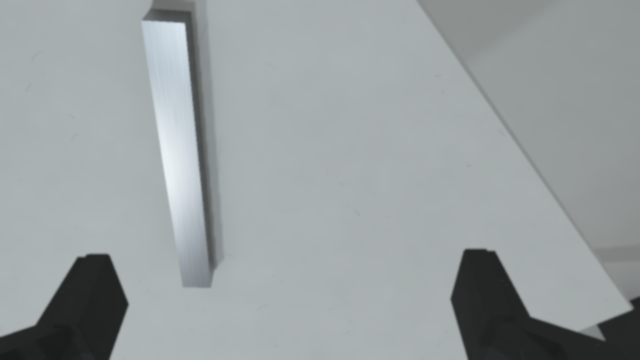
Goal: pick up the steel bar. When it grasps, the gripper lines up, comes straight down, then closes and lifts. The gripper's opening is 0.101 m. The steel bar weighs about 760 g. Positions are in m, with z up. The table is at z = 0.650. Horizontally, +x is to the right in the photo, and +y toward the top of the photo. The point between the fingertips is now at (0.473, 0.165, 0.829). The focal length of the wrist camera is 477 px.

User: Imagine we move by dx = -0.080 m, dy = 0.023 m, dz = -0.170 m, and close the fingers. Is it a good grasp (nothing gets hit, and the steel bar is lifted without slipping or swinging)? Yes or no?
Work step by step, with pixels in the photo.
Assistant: Open fingertips: (57, 11) and (243, 10)
Their height above the table: 0.009 m
Way in: clear.
The fingers overlap it by 0.010 m from their tips.
Width at the pads: 0.022 m
Once gripped, the pads press on it head-on.
Weight: about 760 g
Center of mass: (186, 174), 0.108 m horizontally from the middle of where it's gripped
That's more twist than the pads can resist.
Answer: No

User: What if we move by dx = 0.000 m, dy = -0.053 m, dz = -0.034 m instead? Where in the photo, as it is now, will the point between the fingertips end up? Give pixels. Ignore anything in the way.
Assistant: (296, 296)

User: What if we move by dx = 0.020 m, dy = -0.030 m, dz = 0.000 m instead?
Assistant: (352, 333)

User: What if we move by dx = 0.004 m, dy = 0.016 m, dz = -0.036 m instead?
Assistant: (301, 163)

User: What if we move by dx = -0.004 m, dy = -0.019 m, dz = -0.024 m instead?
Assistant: (282, 261)

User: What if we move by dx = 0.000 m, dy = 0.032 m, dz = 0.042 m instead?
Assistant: (276, 337)

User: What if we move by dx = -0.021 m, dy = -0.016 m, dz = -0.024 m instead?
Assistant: (234, 255)
